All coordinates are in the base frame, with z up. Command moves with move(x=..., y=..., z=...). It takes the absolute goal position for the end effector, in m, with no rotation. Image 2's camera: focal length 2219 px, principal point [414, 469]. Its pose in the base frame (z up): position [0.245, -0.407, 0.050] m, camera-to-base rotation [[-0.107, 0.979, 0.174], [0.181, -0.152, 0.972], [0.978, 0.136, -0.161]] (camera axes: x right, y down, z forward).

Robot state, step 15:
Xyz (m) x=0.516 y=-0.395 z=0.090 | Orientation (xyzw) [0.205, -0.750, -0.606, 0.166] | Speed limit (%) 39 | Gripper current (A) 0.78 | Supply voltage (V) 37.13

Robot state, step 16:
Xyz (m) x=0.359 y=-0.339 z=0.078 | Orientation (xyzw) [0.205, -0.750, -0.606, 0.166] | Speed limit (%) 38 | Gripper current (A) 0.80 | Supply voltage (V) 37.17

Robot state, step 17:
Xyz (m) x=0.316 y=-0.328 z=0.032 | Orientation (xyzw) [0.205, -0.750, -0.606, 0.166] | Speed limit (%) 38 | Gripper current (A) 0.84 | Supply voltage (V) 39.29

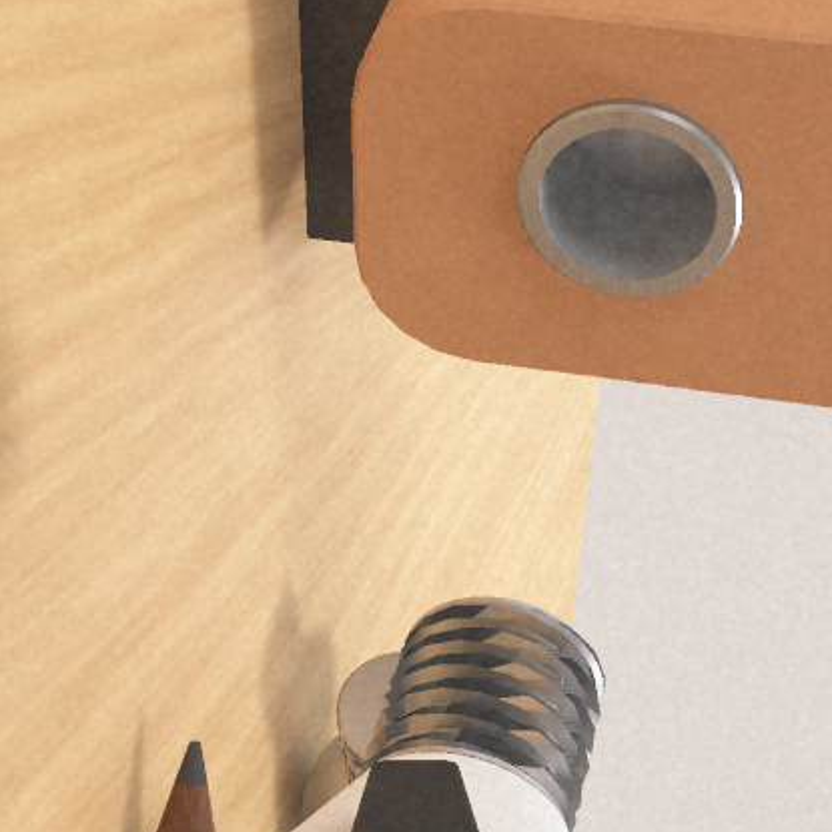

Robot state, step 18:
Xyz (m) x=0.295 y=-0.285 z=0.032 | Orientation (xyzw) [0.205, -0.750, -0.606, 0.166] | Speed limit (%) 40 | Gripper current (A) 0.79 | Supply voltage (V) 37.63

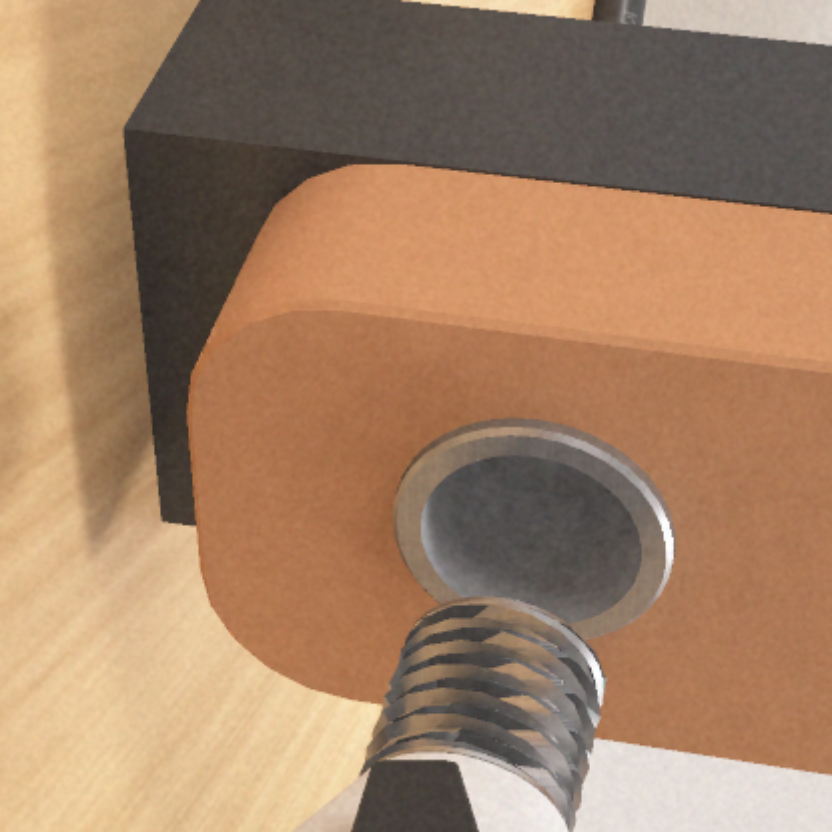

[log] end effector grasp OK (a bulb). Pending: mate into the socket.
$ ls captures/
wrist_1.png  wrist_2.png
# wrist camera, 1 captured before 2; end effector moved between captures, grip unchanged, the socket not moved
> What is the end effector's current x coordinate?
0.295 m

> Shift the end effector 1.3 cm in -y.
move(x=0.295, y=-0.298, z=0.032)
